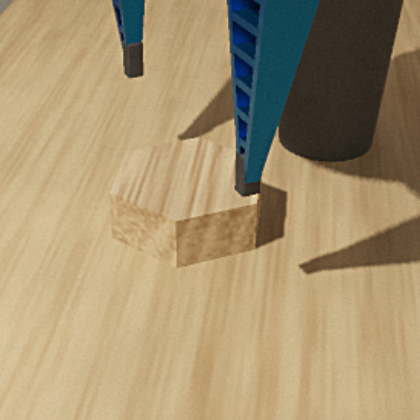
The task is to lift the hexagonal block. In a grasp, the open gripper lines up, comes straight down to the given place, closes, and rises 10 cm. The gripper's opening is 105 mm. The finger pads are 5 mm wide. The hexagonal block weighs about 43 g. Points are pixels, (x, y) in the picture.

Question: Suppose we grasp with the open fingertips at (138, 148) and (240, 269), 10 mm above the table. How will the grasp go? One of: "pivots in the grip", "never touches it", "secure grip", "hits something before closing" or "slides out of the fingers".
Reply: secure grip
